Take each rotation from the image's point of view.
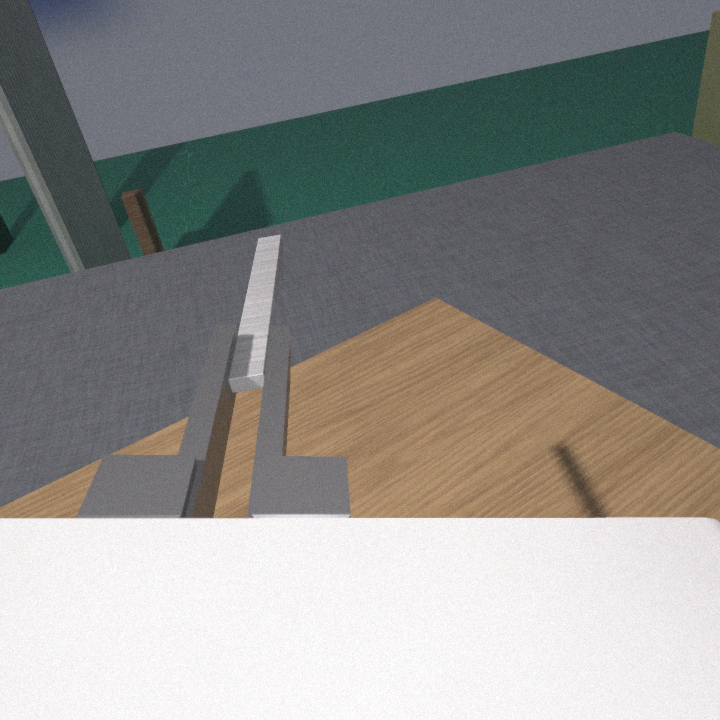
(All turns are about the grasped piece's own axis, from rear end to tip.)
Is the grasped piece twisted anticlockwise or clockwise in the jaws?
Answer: Anticlockwise

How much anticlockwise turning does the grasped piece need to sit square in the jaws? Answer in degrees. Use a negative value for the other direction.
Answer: -13

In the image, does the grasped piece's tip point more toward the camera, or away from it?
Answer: Away
